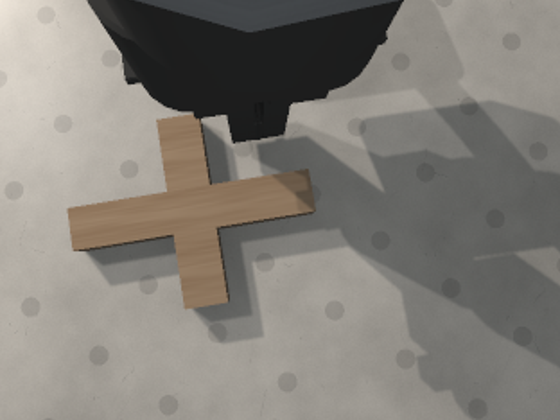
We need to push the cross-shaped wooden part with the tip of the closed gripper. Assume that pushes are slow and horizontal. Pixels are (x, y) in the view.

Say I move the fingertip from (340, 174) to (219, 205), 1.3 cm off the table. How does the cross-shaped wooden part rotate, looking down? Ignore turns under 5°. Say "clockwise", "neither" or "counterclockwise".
neither
